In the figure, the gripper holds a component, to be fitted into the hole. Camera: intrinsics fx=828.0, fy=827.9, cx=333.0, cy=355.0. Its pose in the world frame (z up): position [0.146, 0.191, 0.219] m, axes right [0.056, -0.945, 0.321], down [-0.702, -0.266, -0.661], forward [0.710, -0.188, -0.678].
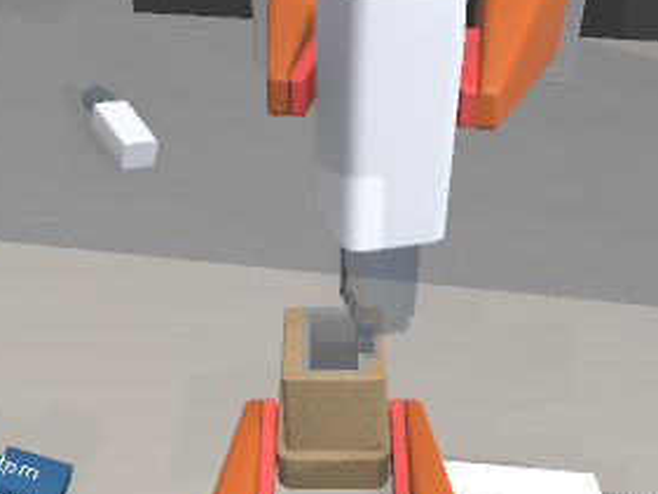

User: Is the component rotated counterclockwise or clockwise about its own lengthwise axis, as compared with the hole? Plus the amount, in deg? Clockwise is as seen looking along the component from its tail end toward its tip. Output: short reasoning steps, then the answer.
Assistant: Across its tip, its midline runs from [343, 317] to [401, 308]
Matched to the hole, that would run from [342, 312] to [403, 313]
So it's rolled about 15° counterclockwise
Final answer: 15° counterclockwise
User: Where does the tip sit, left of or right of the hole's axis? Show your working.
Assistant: Tip at [372, 312], hole at [333, 340]
Gap along the axis ≈ 3.0 mm
Pushed straight in, it lands at [372, 327]
Its miss has a component of 38.3 px right
Scale that way ≈ 6.83 px/mm
Offset = 38.3 / 6.83 = 5.6 mm
Final answer: right
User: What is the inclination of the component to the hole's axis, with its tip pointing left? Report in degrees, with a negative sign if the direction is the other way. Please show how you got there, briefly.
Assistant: Tip at [372, 312]
30 mm back along its center line: [382, 111]
If it were straight, that would be at [381, 125]
The difference has a component of 2.2 px right
At about 8.24 px/mm, that's 2.2 / 8.24 = 0.3 mm
Its tail end leans asin(0.3 / 30) = 1° that way, so its tip points left
Final answer: 1
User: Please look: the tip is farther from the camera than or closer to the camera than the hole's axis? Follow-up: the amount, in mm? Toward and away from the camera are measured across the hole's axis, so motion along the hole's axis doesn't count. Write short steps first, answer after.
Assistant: Tip at [372, 312], hole at [333, 340]
Gap along the axis ≈ 3.0 mm
Pushed straight in, it lands at [372, 327]
Its miss has a component of 13.1 px farther from the camera
Scale that way ≈ 4.67 px/mm
Offset = 13.1 / 4.67 = 2.8 mm
Final answer: 2.8 mm farther
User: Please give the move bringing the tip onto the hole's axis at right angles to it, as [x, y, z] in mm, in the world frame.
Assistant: [-3.0, 5.2, -1.8]
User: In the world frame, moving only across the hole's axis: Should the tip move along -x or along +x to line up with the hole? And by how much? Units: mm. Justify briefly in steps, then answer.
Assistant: Move right ≈ -5.6 mm, along [0.02, -0.95, 0.32]
Move farther from the camera ≈ -2.8 mm, along [1.00, 0.02, -0.01]
x: -5.6 × 0.02 + -2.8 × 1.0 = -2.9 mm
Final answer: 2.9 mm -x
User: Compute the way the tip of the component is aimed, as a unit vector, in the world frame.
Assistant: [-0.13, -0.31, -0.94]
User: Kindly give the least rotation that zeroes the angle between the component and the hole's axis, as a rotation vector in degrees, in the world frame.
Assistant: [0, -7, 2]
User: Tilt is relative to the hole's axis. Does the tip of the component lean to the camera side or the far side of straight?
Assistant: It leans to the camera side, by 8°.
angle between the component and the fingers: 90°
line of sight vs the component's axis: 56°
